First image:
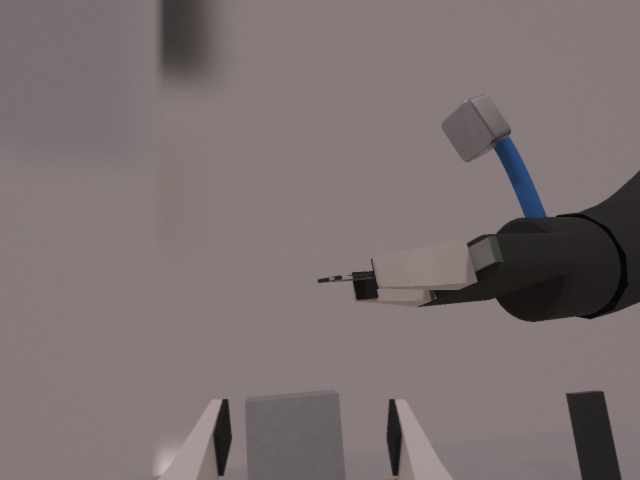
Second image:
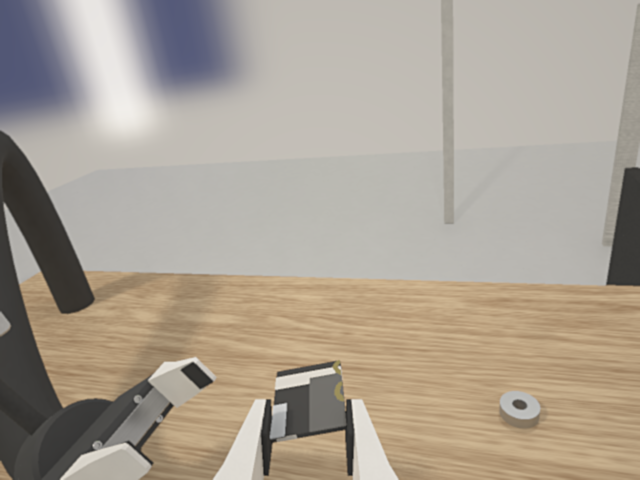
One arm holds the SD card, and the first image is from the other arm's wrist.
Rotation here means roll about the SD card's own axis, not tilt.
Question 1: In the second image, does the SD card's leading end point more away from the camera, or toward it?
away

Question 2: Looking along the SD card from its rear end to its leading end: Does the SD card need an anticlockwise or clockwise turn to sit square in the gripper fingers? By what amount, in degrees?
clockwise, 11.8 degrees

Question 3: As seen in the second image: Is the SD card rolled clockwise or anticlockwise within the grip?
anticlockwise

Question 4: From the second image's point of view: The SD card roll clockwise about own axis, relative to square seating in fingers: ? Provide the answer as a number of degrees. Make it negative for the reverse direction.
-11.8

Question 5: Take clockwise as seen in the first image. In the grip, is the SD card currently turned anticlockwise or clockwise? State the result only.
clockwise
